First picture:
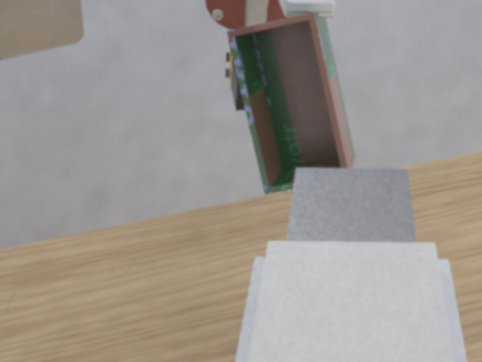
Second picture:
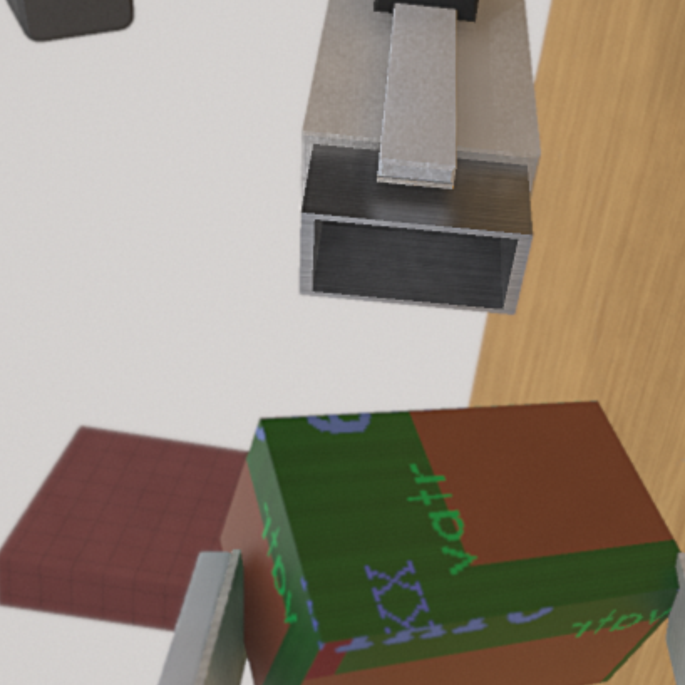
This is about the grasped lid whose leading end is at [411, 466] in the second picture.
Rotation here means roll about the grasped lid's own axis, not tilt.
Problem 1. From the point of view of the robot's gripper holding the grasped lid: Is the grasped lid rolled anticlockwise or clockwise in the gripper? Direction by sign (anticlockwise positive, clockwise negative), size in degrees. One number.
-21
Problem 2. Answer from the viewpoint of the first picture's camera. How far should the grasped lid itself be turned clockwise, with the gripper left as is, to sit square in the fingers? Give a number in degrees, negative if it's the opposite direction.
21
